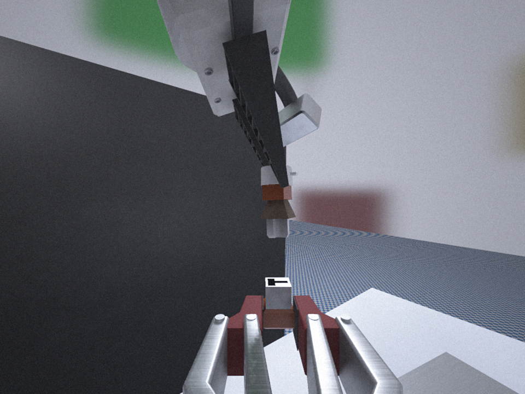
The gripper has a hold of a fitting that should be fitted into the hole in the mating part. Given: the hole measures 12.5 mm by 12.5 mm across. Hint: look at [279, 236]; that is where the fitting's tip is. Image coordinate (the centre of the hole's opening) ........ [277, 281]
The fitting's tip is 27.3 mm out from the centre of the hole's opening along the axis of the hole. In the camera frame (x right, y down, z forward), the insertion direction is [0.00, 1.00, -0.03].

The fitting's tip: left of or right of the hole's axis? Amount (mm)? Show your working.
Tip at [279, 236], hole at [277, 281]
Gap along the axis ≈ 27.3 mm
Pushed straight in, it lands at [279, 280]
Its miss has a component of 1.8 px right
Scale that way ≈ 1.6 px/mm
Offset = 1.8 / 1.6 = 1.1 mm
=> Right, 1.1 mm
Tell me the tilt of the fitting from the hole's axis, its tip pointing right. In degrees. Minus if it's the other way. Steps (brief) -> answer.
Tip at [279, 236]
30 mm back along its center line: [277, 189]
If it were straight, that would be at [279, 189]
The difference has a component of 1.9 px left
At about 1.56 px/mm, that's 1.9 / 1.56 = 1.2 mm
Its tail end leans asin(1.2 / 30) = 2° that way, so its tip points right
=> 2
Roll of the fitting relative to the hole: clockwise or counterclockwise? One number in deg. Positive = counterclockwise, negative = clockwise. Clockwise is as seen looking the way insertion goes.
-22
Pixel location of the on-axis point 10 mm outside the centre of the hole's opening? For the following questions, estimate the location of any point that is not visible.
[277, 265]
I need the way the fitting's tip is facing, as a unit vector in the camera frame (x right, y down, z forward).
[0.04, 1.00, -0.05]
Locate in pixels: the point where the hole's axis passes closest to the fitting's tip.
[277, 237]
